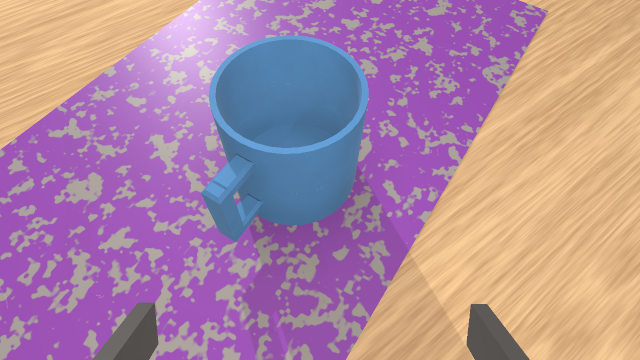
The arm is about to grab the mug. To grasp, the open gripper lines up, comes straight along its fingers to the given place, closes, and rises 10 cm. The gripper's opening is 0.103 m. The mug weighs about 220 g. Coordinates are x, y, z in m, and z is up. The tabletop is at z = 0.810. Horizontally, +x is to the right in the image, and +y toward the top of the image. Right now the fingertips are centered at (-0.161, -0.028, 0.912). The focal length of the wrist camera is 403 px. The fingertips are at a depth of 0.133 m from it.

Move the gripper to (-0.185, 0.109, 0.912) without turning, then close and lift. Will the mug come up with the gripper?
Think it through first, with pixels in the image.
Open fingertips: (167, 39) and (371, 42)
Their height above the table: 0.102 m
Way in: clear.
Between the pads: nothing. They close 0.022 m to the side of it.
Answer: No.

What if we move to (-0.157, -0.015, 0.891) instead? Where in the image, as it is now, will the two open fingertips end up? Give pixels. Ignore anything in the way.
(192, 300) and (455, 301)

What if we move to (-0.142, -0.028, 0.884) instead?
(229, 338) and (493, 339)

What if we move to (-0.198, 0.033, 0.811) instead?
(171, 255) and (337, 256)

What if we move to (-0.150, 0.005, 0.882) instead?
(222, 258) and (457, 259)

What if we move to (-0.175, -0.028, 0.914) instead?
(112, 321) and (428, 323)

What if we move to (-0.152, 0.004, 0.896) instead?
(208, 249) and (463, 251)

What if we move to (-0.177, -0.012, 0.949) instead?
(68, 231) and (446, 233)

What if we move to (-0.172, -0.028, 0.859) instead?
(172, 348) and (405, 349)
